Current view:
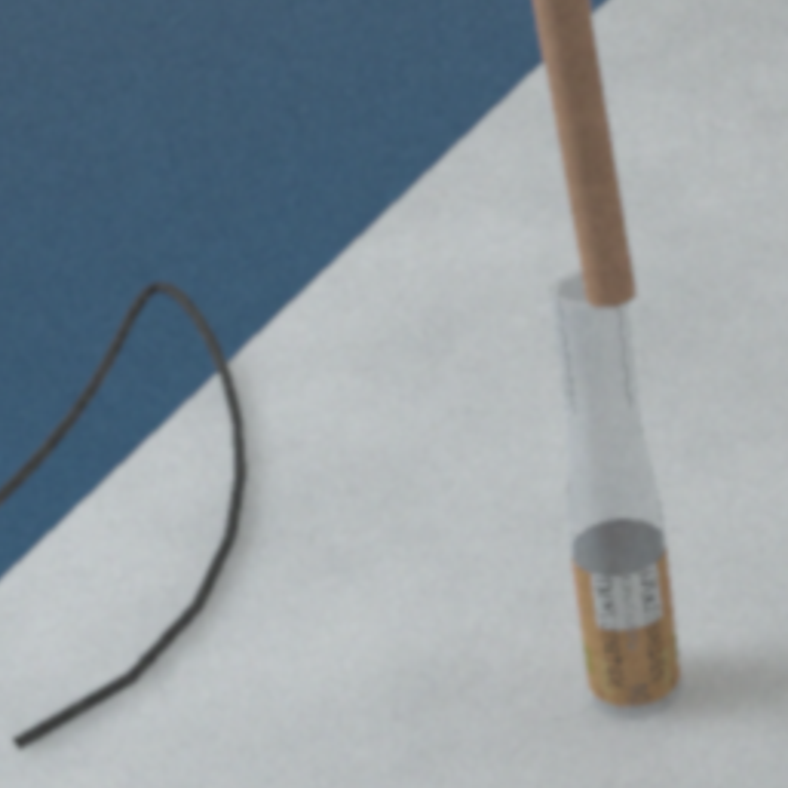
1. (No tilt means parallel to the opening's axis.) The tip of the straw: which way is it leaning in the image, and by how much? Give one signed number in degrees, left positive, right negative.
-3°
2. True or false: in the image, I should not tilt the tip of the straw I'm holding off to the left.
False
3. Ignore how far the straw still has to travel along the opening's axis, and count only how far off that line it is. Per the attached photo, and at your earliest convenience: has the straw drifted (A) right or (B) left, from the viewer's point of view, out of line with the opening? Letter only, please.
A
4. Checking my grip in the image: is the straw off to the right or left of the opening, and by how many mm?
Right, 4.8 mm
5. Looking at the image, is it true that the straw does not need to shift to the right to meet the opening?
Yes
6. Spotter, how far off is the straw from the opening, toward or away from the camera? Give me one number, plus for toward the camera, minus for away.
+7.0 mm
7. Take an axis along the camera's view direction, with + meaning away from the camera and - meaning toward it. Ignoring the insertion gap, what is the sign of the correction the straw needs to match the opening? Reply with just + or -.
+
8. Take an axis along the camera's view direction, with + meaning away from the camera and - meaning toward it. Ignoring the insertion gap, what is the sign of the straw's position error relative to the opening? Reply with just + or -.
-
